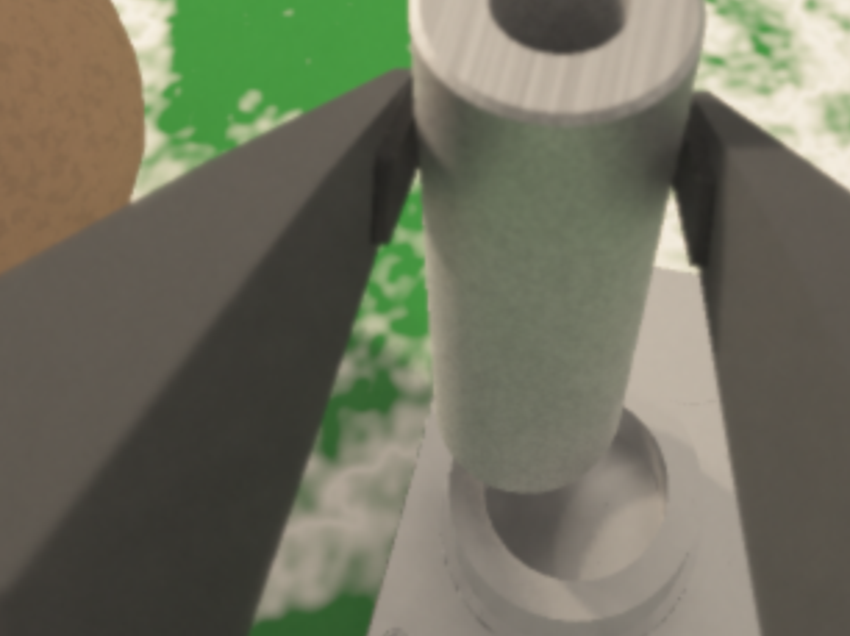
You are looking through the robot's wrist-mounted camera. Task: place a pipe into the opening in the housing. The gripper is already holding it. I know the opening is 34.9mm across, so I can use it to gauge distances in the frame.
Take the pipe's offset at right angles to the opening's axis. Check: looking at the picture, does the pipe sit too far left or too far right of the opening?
Too far left
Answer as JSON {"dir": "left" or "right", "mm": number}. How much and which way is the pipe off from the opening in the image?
{"dir": "left", "mm": 10}
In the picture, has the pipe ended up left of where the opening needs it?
Yes
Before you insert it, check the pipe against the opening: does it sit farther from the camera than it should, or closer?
Farther
